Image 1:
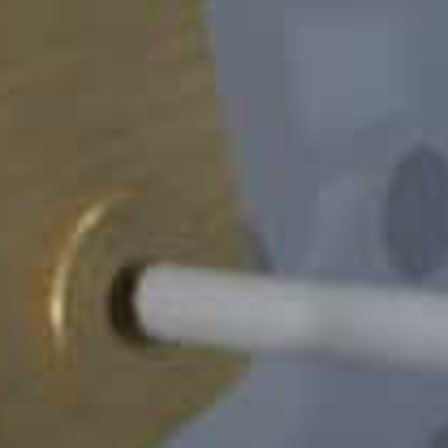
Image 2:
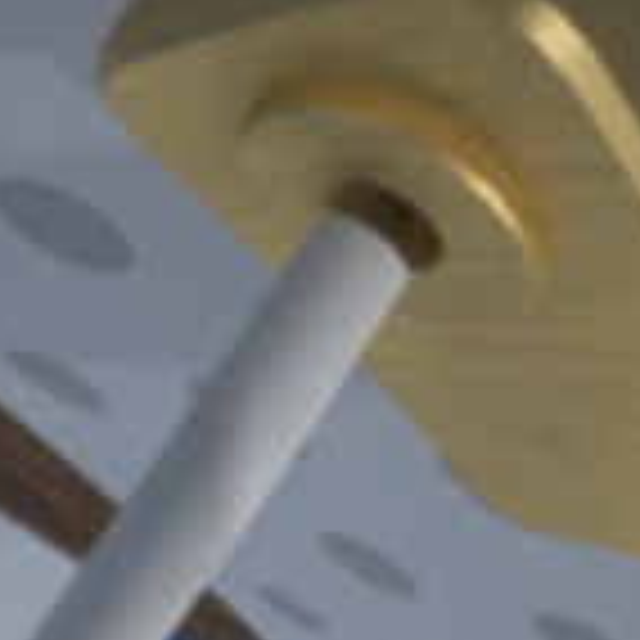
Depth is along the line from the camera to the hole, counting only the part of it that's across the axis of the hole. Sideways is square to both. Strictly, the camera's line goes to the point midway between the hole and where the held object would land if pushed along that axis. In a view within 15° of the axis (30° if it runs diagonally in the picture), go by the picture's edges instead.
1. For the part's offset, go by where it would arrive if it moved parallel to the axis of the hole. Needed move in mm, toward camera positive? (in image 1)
0.9 mm
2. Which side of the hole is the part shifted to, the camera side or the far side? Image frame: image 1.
The far side, 0.9 mm.
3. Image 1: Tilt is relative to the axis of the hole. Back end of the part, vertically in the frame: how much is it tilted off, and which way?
4°, up
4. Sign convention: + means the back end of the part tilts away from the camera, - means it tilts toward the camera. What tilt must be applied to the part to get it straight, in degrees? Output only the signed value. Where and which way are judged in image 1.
-8
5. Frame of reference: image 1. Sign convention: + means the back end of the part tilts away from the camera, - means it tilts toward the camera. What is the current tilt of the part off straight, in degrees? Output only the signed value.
+8
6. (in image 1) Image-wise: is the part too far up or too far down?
Too far up
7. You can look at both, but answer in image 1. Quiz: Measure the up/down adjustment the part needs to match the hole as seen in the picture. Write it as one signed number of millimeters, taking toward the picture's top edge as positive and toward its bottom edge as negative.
-0.9 mm
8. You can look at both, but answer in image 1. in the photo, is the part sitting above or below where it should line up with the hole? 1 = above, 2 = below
1
